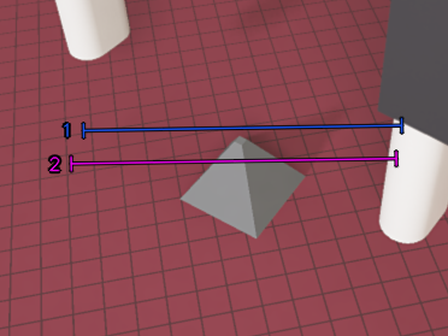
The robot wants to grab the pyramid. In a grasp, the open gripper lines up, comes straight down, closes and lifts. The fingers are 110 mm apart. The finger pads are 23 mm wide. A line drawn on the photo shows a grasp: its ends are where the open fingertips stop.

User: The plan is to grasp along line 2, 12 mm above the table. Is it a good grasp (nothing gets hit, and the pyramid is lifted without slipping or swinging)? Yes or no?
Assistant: No
